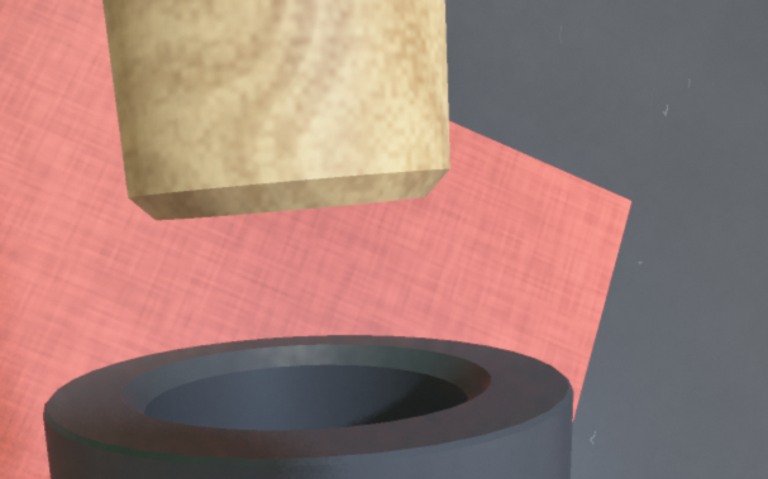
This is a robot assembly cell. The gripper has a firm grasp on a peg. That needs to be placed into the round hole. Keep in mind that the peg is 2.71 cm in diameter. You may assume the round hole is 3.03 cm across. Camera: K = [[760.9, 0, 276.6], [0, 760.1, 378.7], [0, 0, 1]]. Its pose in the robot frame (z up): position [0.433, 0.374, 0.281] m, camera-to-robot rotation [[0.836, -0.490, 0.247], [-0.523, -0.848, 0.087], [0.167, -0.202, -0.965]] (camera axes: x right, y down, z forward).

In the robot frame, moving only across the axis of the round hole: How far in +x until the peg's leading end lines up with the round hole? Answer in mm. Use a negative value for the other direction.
2
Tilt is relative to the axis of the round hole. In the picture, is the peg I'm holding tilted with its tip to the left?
No
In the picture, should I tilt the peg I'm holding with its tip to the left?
Yes
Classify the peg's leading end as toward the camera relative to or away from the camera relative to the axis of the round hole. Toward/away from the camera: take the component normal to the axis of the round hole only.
Toward
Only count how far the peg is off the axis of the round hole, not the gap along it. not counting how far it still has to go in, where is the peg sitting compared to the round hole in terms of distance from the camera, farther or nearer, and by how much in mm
nearer, 3 mm
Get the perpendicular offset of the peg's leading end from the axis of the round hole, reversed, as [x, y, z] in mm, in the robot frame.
[1.7, 0.5, -2.7]
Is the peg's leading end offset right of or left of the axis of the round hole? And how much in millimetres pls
Left, 1 mm
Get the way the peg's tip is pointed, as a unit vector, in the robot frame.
[-0.34, -0.85, -0.41]
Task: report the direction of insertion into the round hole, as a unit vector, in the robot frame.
[-0.38, -0.83, -0.40]
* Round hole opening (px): (303, 377)
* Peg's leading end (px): (289, 207)
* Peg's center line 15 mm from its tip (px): (274, 20)
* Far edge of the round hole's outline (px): (302, 348)
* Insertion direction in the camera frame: [0.05, 0.97, 0.22]
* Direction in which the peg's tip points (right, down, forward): [0.09, 0.97, 0.23]
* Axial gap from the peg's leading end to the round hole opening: 16 mm
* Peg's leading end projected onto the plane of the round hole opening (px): (297, 385)
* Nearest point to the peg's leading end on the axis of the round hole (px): (296, 207)
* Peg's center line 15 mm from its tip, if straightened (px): (281, 20)
